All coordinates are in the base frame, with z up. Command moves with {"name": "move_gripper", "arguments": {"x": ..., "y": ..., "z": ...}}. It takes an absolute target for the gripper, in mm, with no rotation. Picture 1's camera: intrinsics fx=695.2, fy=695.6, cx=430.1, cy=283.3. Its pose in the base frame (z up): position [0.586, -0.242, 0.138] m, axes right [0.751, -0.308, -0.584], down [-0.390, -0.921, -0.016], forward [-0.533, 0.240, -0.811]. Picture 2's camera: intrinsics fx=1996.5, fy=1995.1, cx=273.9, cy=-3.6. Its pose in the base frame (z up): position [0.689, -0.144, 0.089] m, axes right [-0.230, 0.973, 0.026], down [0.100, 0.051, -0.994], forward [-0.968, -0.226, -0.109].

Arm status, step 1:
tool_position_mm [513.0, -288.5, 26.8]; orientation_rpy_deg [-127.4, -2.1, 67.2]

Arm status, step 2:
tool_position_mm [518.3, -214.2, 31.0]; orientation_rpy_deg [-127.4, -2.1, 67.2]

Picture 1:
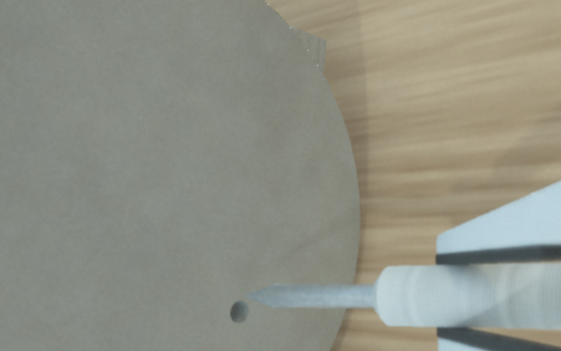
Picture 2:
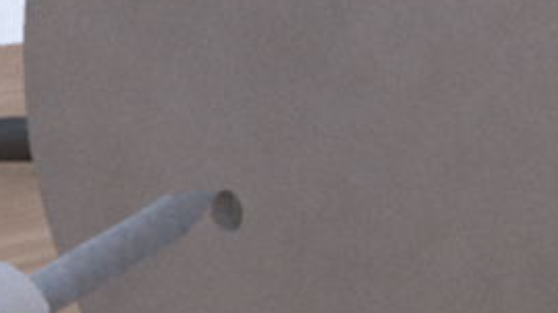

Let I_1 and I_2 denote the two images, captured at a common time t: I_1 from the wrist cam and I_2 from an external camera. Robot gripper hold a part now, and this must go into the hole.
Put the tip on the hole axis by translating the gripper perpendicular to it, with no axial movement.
{"name": "move_gripper", "arguments": {"x": 516.2, "y": -218.0, "z": 27.1}}
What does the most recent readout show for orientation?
[-127.4, -2.1, 67.2]
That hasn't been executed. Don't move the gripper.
{"name": "move_gripper", "arguments": {"x": 518.3, "y": -214.2, "z": 31.0}}
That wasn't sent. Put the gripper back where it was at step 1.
{"name": "move_gripper", "arguments": {"x": 513.0, "y": -288.5, "z": 26.8}}
